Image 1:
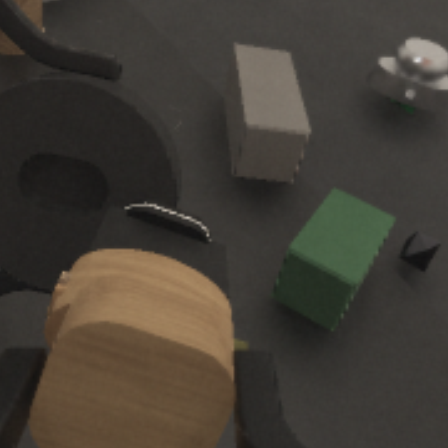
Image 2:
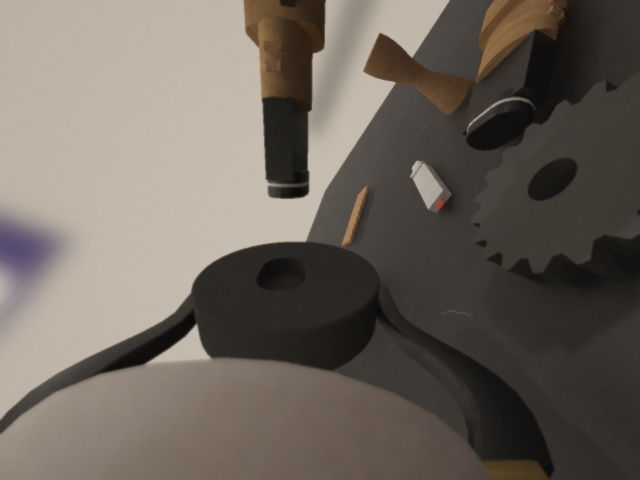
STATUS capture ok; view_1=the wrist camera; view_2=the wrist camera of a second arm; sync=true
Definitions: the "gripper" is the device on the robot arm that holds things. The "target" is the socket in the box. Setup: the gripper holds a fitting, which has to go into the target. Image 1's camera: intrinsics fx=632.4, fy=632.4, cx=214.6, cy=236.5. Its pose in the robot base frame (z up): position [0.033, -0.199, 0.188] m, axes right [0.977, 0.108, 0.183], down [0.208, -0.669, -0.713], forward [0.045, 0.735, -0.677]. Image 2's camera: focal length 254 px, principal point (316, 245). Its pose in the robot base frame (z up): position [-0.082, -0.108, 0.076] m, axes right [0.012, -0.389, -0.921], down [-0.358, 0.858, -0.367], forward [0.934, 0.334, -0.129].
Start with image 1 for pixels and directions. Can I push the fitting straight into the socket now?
No. Swing the fitting's back end 2.3° left, pivoting on its tip. Twist it 9.7° counterclockwise, as seen from its back end. Move the fitting 29.9 mm left and 6.3 mm up in the image. Then push it straight in.
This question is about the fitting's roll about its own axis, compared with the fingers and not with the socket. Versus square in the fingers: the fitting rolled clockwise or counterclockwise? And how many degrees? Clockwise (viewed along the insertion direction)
clockwise, 19.9°
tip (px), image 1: (163, 233)
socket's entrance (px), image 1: (63, 185)
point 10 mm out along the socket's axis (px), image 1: (53, 195)
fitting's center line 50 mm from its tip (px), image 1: (144, 337)
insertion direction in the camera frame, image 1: [0.03, -0.34, 0.94]
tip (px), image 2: (289, 195)
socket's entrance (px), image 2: (282, 272)
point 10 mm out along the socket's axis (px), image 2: (281, 245)
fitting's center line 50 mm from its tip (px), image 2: (287, 58)
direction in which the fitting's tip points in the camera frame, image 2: [-0.02, 0.95, 0.32]
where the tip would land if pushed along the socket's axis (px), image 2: (291, 241)
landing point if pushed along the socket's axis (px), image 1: (171, 207)
